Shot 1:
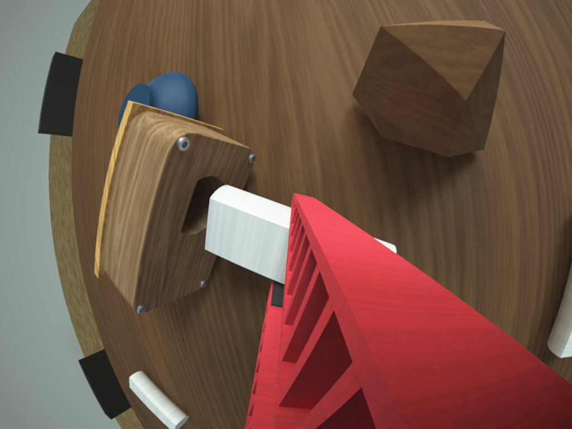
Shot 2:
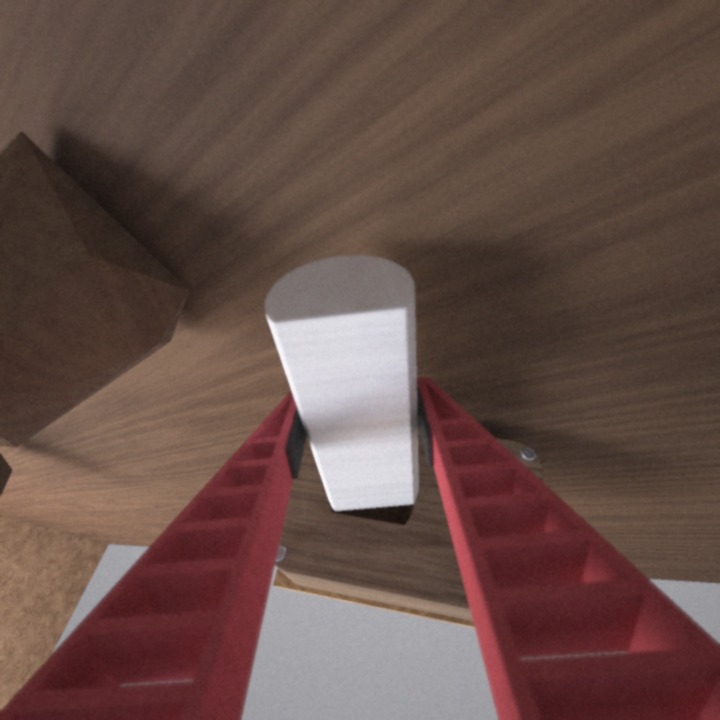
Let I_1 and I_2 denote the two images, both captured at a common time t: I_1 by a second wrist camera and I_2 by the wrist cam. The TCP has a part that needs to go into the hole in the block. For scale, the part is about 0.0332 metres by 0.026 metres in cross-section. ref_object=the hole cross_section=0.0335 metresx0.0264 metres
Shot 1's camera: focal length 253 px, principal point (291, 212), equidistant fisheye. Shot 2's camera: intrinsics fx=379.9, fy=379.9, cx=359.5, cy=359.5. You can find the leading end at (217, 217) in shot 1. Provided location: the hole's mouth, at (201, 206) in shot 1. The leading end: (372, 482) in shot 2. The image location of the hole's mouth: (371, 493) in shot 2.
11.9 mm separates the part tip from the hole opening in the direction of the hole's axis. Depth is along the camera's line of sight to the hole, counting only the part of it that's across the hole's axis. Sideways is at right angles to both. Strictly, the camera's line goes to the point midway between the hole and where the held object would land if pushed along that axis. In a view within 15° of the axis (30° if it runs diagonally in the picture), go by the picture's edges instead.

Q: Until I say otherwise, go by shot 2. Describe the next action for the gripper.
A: Swing the part's tail end 7 degrees right and 11 degrees closer to the camera, pivoting on its leading end. Turn it 13 degrees clockwise, as seen from its tail end. Then slide it straight in.
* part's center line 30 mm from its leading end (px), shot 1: (274, 240)
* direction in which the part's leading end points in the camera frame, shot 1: [-0.93, -0.34, 0.18]
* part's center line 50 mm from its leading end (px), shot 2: (355, 387)
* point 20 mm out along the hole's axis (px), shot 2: (372, 474)
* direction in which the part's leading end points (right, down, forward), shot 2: [0.11, 0.74, 0.67]
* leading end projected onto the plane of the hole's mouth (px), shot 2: (372, 492)
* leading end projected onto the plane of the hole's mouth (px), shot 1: (201, 206)
